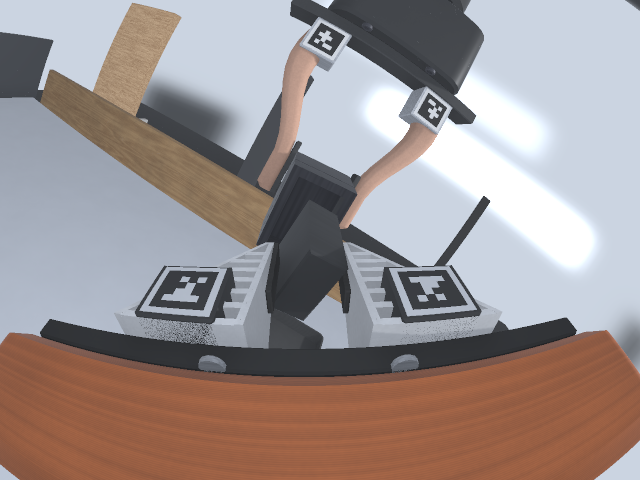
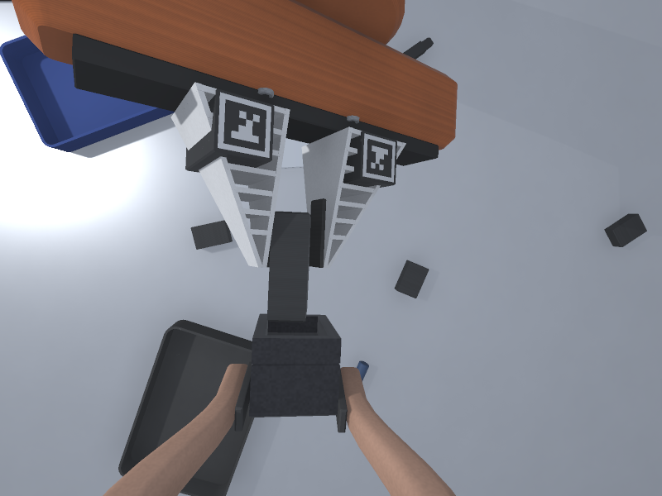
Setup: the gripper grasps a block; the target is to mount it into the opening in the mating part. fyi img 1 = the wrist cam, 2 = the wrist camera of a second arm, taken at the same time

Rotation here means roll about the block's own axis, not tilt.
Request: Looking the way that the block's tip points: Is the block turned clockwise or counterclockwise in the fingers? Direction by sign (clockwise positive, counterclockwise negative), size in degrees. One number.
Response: +32
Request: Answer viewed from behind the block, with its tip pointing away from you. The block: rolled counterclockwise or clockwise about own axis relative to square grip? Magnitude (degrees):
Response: 32 deg clockwise
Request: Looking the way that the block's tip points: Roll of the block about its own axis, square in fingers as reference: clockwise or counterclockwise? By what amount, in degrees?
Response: 32 deg clockwise
